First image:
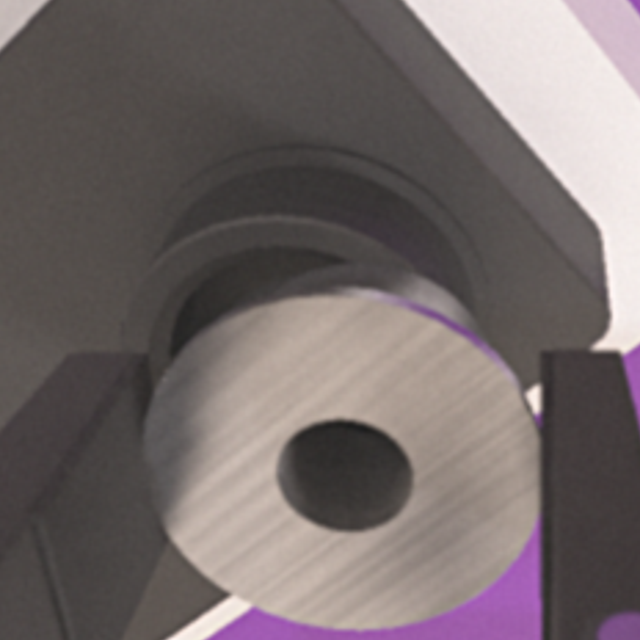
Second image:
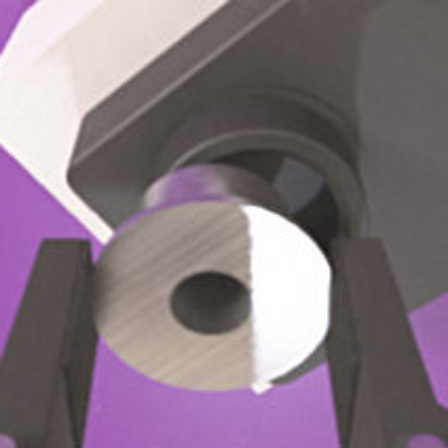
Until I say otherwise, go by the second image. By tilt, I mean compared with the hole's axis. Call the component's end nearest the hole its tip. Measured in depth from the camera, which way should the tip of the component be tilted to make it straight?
Away from the camera
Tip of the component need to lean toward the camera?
No
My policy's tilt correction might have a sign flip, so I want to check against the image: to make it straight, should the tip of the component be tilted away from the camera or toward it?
The tip should be tilted away from the camera.
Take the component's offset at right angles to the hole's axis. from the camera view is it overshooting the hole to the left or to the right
to the left
